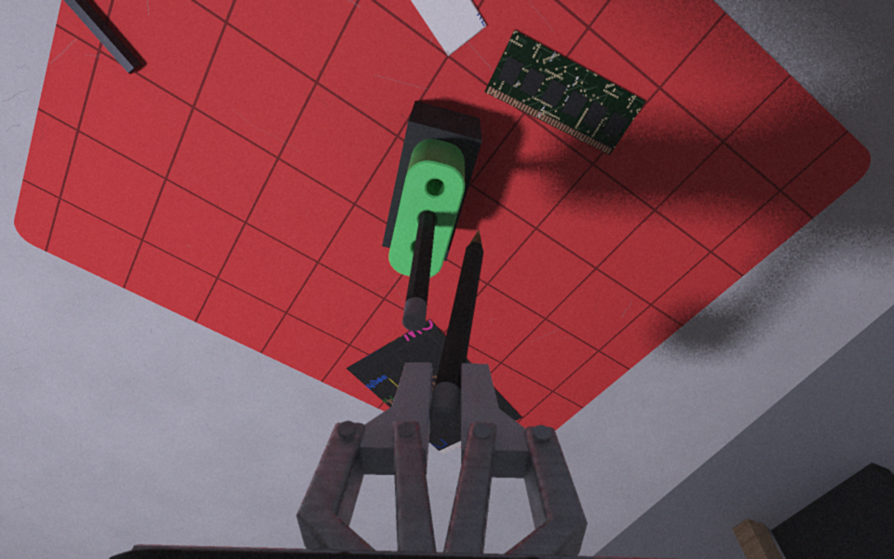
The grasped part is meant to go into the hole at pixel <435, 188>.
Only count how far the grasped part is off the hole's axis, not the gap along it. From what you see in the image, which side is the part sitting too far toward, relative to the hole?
The right
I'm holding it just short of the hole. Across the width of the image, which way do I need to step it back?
To the left.
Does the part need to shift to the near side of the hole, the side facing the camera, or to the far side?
near
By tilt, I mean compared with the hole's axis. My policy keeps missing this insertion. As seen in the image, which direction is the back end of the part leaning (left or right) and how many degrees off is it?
Left, 7 degrees
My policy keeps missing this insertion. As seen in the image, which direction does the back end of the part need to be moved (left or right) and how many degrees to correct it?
Right, 7 degrees
